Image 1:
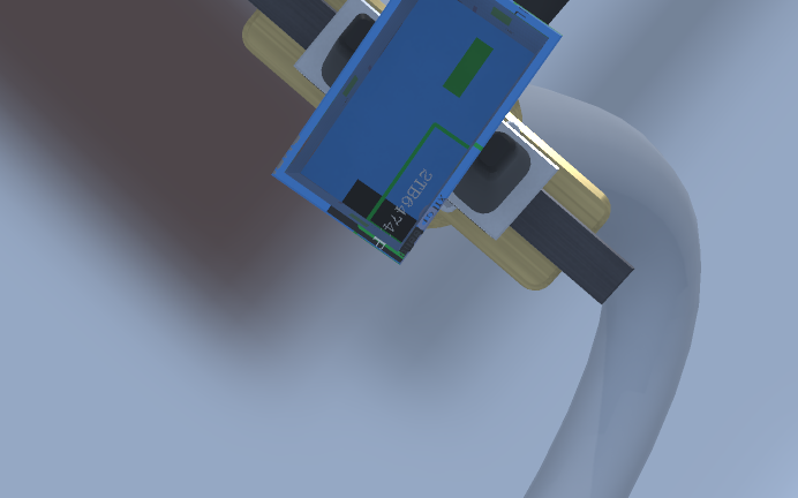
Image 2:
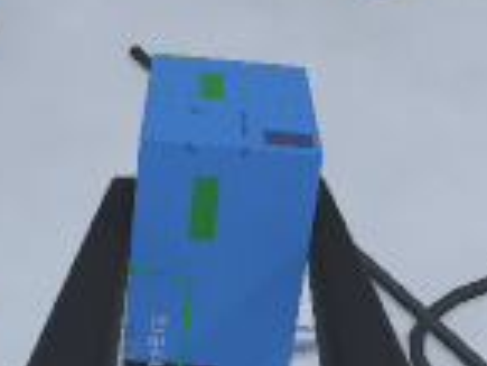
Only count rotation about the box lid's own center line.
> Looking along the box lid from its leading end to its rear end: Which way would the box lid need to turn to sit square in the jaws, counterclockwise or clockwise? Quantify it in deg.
6 degrees clockwise

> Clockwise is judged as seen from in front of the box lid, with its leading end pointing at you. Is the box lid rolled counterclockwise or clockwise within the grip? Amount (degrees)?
6 degrees counterclockwise

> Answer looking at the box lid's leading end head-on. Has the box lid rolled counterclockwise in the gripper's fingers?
yes

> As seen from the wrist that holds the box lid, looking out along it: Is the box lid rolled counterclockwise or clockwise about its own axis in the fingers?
clockwise

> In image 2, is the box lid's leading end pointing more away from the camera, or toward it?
away
